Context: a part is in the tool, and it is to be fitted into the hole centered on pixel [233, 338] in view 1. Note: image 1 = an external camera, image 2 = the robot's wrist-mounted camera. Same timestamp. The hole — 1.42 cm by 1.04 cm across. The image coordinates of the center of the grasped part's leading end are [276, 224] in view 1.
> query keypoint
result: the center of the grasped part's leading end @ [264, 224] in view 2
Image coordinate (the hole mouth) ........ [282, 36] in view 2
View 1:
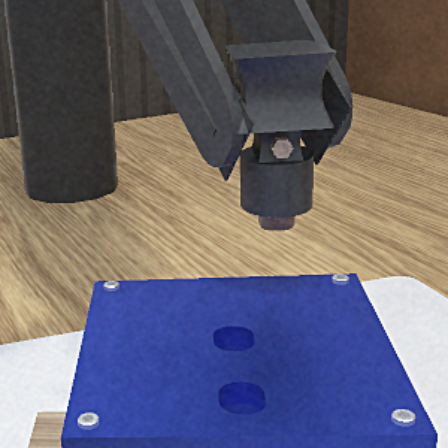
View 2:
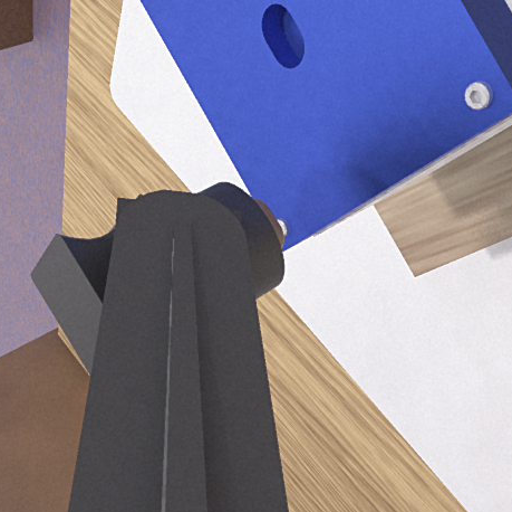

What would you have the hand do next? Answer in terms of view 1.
Shift the part 1.10 cm to the left and 3.45 cm toward the viewer. Then slide it straight in.

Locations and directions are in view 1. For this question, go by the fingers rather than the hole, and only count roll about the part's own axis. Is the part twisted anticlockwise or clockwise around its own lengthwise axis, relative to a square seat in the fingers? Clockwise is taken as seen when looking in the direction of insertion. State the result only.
clockwise

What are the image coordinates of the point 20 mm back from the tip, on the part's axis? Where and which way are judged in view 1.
[276, 154]

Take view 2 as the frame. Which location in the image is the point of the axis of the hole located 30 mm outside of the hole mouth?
[174, 74]

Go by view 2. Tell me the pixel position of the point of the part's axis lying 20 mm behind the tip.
[196, 262]

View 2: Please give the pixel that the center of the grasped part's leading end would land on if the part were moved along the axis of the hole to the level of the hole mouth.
[322, 195]

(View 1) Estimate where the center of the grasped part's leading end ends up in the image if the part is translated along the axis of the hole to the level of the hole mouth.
[275, 284]

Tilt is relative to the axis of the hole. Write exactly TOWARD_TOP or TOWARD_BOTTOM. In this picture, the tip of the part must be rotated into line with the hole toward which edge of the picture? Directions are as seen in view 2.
TOWARD_BOTTOM

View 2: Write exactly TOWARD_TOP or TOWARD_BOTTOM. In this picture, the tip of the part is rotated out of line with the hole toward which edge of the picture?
TOWARD_TOP

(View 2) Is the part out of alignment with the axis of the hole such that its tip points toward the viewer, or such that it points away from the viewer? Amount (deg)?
1 degree away
